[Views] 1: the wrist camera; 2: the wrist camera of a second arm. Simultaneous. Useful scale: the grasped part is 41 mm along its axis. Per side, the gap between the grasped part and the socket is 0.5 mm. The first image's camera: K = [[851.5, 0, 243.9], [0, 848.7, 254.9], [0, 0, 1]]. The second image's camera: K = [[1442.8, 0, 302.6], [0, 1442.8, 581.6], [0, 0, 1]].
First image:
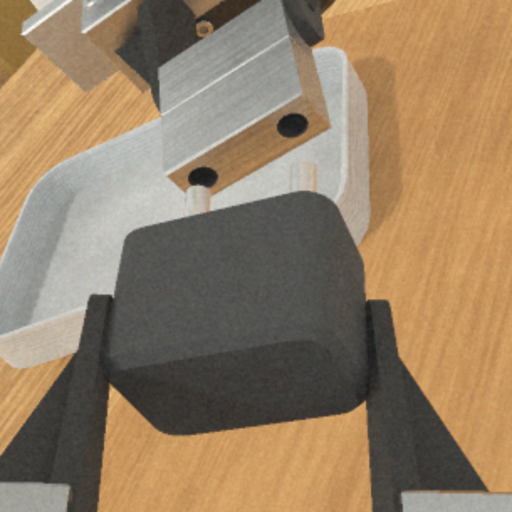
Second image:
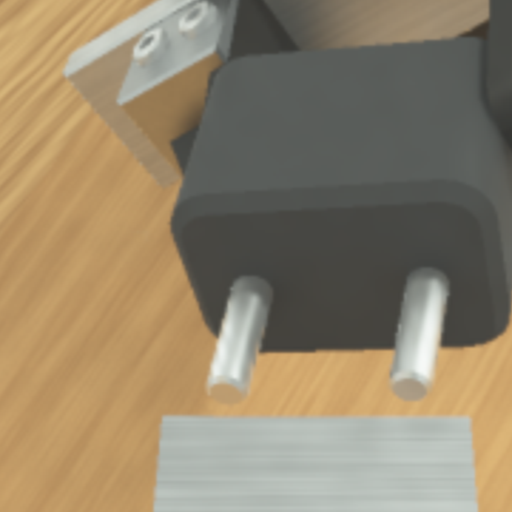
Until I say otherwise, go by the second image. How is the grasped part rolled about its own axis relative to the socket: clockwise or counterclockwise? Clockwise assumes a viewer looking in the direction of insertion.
clockwise
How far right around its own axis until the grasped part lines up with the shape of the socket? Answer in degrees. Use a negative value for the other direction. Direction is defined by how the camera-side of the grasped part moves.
+12
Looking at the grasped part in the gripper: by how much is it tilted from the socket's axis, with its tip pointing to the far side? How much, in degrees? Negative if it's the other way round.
+2
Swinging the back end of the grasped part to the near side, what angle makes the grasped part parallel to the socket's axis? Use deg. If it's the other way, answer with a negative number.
-2
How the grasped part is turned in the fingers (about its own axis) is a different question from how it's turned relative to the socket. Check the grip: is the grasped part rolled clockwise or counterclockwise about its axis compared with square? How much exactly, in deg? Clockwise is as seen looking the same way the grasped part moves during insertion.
counterclockwise, 23°
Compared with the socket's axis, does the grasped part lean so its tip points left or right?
left
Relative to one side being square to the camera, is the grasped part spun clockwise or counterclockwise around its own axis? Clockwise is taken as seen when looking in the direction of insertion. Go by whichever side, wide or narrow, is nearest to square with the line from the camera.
clockwise
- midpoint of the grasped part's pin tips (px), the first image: [250, 179]
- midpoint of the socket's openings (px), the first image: [246, 152]
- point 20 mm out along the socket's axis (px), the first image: [259, 235]
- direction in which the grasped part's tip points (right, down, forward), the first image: [0.06, -0.78, 0.62]
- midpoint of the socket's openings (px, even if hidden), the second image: [315, 448]
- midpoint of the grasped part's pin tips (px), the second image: [316, 391]
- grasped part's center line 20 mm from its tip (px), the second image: [346, 252]
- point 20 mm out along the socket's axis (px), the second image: [316, 304]
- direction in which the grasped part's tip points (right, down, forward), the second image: [-0.17, 0.82, -0.55]
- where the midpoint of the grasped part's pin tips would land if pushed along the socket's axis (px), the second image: [315, 446]
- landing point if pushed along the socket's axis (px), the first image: [245, 151]
